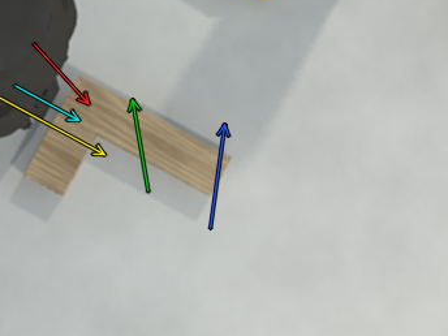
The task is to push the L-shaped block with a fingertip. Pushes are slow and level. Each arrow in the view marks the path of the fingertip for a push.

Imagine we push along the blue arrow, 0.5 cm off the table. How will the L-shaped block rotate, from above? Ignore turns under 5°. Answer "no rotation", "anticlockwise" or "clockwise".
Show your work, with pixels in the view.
The push goes from (210, 228) to (224, 124).
In the view, it goes mostly up.
The center of mass is at (120, 141).
The push's line passes right of the center of mass.
Pushing up, right of the center of mass, turns it counterclockwise.
Answer: anticlockwise
